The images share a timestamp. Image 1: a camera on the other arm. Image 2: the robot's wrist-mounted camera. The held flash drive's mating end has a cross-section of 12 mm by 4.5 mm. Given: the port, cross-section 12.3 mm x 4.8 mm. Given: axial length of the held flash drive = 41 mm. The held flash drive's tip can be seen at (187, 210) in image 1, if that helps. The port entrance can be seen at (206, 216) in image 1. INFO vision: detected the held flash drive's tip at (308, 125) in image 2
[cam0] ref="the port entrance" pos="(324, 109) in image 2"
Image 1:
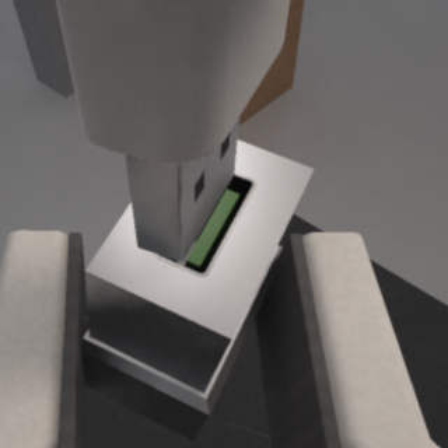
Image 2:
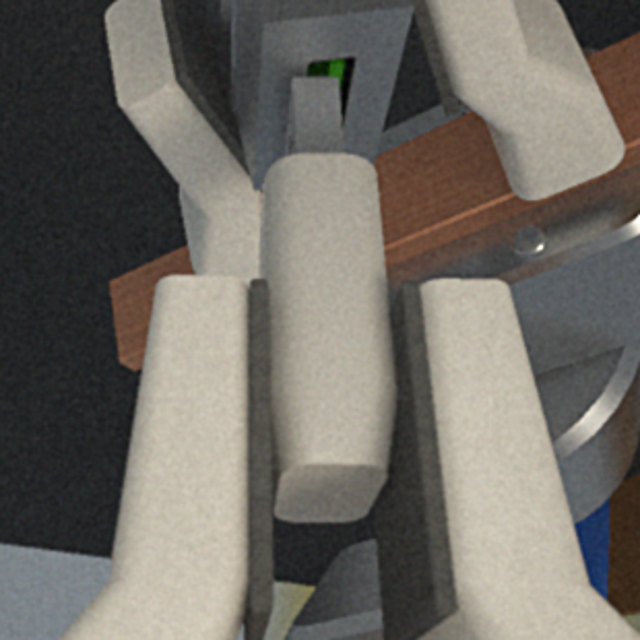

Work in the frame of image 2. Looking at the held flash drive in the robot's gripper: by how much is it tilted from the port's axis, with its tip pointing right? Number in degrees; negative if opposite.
+9
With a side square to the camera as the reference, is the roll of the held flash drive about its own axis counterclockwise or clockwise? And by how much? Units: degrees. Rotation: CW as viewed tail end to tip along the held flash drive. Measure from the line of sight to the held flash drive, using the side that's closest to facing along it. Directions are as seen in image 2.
8 deg clockwise
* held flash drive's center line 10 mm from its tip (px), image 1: (186, 112)
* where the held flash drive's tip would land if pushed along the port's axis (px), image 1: (186, 216)
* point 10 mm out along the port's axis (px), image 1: (230, 130)
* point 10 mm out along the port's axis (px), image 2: (346, 184)
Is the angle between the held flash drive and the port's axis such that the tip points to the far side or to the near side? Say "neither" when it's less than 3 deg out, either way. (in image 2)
far side
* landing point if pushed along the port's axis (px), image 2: (307, 118)
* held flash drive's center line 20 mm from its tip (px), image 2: (316, 284)
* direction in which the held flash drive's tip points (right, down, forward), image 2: [0.01, -0.91, 0.42]
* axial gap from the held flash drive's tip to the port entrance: 0.9 mm
